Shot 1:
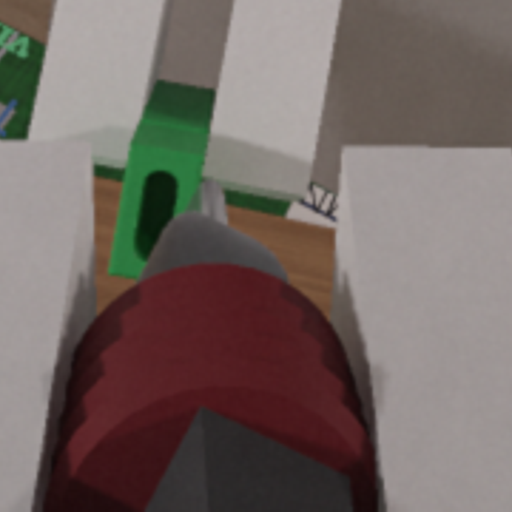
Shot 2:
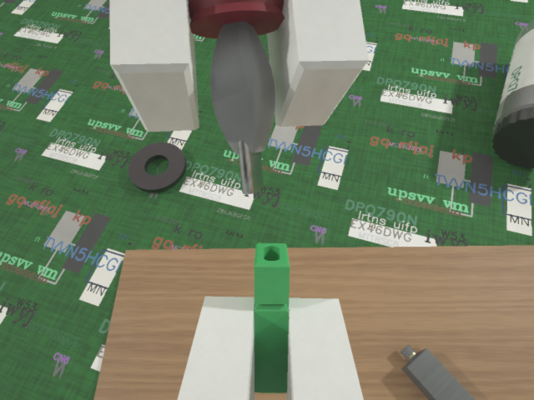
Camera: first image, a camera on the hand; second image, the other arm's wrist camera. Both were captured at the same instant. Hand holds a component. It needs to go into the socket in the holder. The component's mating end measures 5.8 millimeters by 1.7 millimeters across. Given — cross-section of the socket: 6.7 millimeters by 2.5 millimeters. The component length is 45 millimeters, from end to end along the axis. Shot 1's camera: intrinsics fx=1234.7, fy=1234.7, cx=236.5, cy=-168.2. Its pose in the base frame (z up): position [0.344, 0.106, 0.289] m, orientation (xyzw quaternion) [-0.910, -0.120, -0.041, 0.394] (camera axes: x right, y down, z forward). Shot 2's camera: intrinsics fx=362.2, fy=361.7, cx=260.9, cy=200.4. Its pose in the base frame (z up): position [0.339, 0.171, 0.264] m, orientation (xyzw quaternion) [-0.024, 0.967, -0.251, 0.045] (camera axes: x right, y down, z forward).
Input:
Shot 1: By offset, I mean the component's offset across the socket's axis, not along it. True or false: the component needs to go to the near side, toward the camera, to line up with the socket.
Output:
False
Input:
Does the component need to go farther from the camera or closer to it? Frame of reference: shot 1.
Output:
Farther from the camera, by 4 mm.
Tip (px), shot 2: [253, 190]
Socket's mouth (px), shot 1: [155, 217]
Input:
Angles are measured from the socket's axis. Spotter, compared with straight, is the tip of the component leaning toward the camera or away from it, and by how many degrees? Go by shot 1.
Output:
Toward the camera, 2°
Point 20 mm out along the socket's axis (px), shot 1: [123, 332]
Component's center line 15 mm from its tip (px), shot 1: [202, 333]
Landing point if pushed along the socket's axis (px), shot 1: [202, 171]
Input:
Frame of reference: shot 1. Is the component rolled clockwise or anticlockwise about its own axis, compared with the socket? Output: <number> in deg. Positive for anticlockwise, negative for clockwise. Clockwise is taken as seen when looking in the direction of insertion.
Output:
-18
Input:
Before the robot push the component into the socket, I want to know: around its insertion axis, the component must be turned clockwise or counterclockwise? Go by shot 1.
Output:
Counterclockwise
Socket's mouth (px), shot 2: [271, 252]
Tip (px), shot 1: [193, 221]
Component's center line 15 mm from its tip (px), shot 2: [243, 83]
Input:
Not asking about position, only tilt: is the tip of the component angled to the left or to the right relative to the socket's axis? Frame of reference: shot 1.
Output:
Left
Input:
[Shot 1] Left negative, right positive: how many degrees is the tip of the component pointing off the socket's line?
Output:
-5°
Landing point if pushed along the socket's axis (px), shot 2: [253, 261]
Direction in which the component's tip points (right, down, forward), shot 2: [0.09, 0.98, 0.20]
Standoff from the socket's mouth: 11 mm
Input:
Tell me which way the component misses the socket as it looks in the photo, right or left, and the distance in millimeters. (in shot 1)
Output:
Right, 3 millimeters
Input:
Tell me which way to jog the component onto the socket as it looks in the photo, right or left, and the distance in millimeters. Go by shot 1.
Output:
Left, 3 millimeters
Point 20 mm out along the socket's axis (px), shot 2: [272, 127]
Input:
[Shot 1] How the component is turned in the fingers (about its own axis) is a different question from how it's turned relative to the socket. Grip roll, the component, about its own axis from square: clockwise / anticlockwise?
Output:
Clockwise
